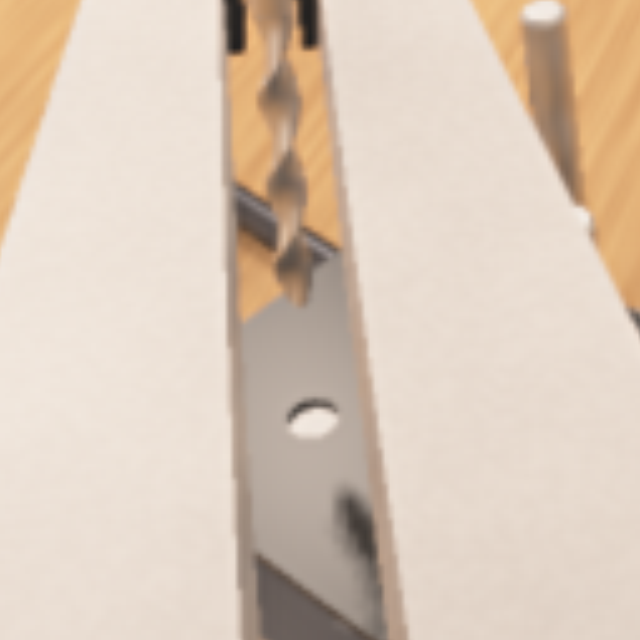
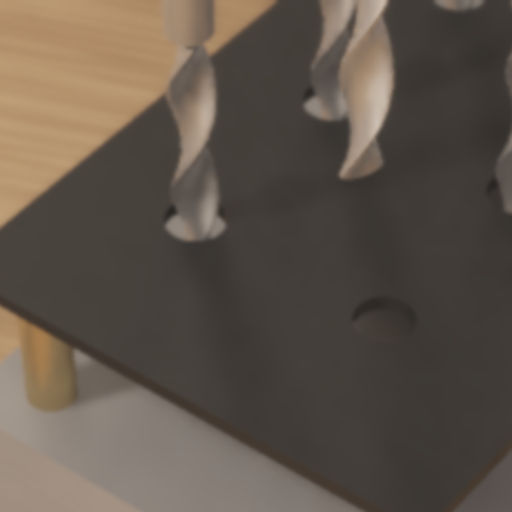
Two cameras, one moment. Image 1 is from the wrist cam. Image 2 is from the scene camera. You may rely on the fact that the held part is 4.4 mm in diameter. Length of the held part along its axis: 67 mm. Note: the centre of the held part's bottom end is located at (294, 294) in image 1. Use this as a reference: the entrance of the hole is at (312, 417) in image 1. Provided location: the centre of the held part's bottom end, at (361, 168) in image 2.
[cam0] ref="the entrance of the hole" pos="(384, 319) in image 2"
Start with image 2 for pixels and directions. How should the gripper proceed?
Swing the held part's top 6.9° towards the camera, pivoting on its leading end. Move the held part 3 mm right. Then slide it straight in.
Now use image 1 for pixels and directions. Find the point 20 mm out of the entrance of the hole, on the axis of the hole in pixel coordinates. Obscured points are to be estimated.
(279, 286)
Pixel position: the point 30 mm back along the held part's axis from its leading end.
(276, 68)
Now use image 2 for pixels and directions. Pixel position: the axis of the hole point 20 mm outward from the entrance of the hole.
(394, 138)
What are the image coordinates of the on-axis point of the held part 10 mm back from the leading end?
(366, 60)
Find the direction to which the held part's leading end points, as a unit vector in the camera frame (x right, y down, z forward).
[-0.05, 0.67, 0.74]
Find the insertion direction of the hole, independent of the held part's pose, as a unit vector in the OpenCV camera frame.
[-0.04, 0.57, 0.82]
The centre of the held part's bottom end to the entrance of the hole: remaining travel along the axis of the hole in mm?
17 mm
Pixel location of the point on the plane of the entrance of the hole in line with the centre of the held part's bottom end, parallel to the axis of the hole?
(355, 315)
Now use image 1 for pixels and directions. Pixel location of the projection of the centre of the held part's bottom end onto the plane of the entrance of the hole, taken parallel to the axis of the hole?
(320, 401)
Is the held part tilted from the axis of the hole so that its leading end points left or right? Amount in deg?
left, 6.1°
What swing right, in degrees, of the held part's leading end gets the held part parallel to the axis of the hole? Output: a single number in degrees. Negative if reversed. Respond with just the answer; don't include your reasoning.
6.1
